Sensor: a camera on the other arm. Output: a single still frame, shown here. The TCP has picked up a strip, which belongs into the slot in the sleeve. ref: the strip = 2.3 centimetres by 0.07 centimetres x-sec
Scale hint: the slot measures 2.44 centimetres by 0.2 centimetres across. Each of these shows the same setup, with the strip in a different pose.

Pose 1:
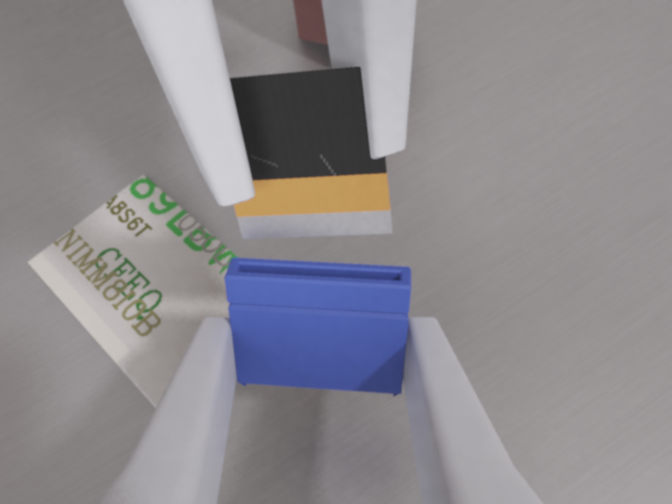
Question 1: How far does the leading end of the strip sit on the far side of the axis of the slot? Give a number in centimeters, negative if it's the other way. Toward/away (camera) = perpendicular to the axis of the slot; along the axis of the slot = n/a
0.39
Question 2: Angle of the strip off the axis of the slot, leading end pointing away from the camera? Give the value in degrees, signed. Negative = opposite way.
-1
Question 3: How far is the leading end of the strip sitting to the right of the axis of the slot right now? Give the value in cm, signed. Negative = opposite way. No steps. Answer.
-0.02
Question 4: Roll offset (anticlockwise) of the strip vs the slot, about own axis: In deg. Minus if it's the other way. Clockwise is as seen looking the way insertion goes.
-3
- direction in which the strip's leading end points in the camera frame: [0.14, 0.81, 0.57]

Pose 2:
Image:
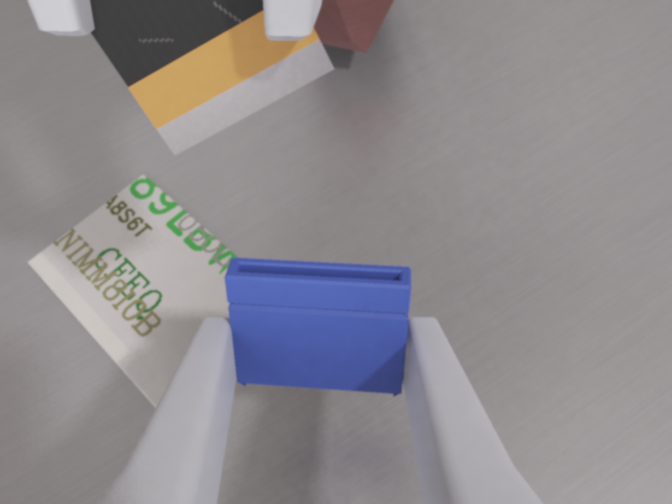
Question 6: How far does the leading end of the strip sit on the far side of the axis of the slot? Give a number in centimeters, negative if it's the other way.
-0.02
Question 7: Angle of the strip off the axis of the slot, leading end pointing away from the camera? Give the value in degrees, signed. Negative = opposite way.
-5
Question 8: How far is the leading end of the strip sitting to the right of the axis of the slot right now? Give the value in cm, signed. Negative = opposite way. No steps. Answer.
-0.79
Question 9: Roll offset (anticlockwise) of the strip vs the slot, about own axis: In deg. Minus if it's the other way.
12
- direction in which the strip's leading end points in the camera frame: [0.46, 0.75, 0.48]

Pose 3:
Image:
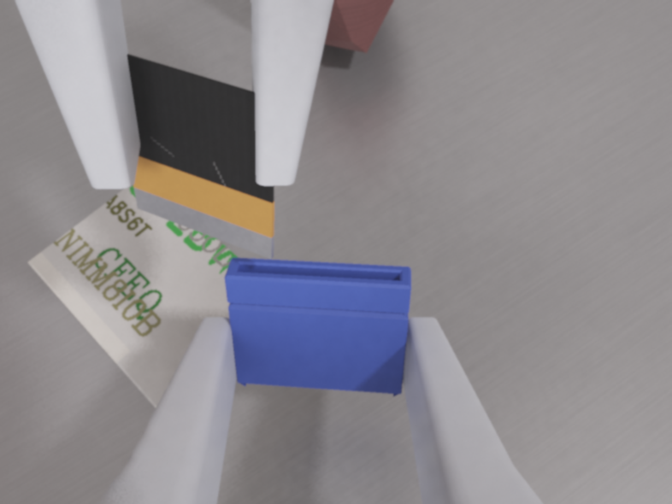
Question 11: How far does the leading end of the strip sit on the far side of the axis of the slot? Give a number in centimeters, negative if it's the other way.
0.39
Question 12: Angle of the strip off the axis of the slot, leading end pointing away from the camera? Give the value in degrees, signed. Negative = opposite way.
7
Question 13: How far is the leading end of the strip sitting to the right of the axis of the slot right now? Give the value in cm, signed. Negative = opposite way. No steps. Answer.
-1.64
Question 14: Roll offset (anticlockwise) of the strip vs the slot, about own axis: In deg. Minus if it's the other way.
-20
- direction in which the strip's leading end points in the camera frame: [-0.06, 0.73, 0.68]

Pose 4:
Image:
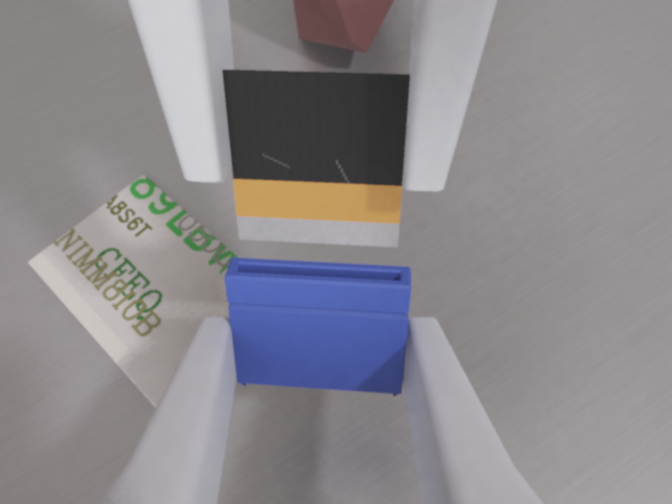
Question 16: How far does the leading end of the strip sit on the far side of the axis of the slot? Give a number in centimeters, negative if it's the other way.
0.00
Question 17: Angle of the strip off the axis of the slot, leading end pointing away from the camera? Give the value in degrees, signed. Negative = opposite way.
0
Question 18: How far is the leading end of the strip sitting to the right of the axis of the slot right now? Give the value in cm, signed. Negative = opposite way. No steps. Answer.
0.00
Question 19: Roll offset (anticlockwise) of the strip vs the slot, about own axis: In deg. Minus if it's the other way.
0
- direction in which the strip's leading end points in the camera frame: [0.01, 0.81, 0.59]

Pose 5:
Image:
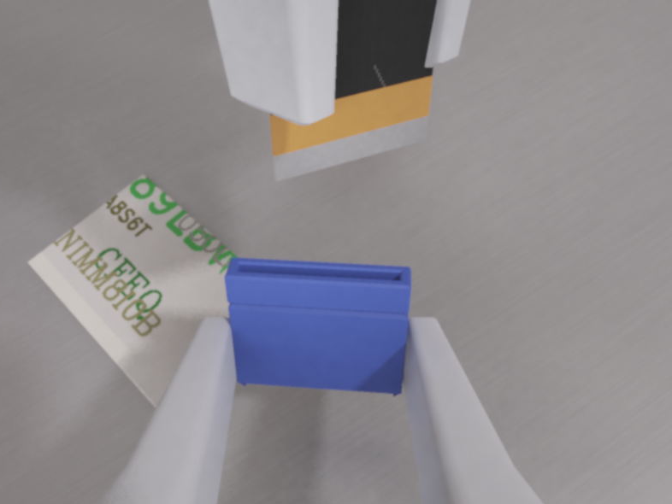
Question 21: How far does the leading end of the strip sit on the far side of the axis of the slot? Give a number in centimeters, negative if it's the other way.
0.35
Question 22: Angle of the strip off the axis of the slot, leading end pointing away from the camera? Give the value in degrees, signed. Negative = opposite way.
7
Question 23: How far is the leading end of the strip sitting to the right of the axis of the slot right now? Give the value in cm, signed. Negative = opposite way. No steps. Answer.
0.49
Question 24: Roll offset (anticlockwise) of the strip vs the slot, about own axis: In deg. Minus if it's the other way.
30
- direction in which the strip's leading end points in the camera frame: [0.02, 0.73, 0.68]

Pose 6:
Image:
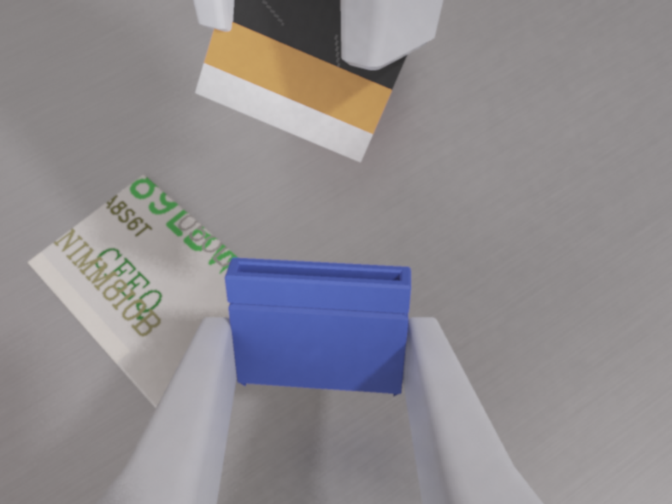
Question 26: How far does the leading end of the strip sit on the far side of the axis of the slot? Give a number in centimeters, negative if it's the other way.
0.07
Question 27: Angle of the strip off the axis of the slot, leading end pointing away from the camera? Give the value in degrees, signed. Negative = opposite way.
-7
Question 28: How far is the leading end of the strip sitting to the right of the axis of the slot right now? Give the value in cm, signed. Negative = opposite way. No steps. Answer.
-0.48
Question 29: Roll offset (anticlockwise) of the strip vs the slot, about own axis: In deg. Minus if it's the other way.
-4
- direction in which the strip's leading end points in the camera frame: [-0.36, 0.82, 0.44]

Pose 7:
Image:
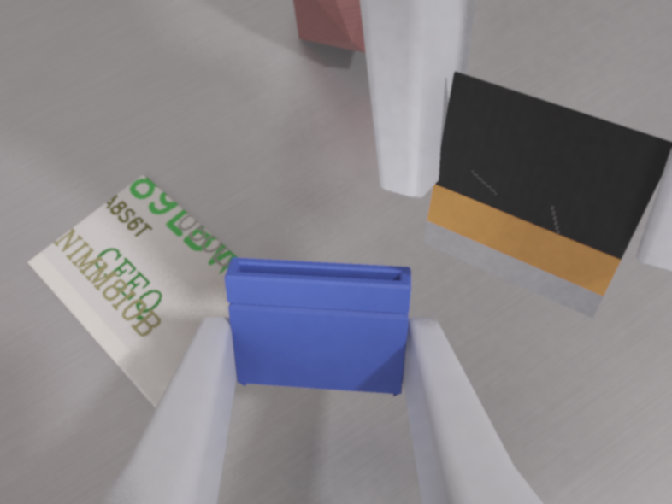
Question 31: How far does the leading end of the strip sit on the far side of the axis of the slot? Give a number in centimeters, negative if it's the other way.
-0.80
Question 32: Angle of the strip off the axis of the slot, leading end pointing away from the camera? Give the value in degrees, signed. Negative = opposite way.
9
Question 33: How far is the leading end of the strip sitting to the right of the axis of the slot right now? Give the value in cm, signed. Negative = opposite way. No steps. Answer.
2.54
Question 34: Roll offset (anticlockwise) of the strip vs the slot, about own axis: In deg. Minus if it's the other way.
-28
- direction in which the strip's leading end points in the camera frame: [-0.02, 0.70, 0.71]

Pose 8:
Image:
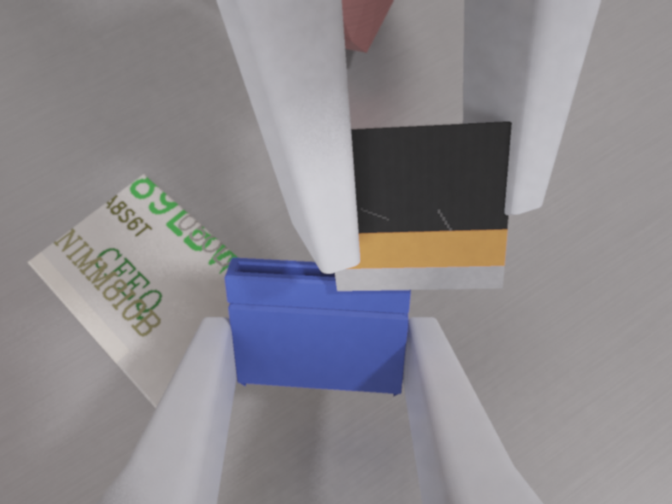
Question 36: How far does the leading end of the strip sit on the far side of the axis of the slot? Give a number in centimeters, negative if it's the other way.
-0.46
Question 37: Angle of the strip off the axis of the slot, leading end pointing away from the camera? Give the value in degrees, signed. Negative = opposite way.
2
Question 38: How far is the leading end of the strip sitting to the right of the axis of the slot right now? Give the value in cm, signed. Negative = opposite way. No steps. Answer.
1.46
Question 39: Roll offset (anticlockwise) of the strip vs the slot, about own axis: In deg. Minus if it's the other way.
0
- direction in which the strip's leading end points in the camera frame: [0.11, 0.78, 0.61]
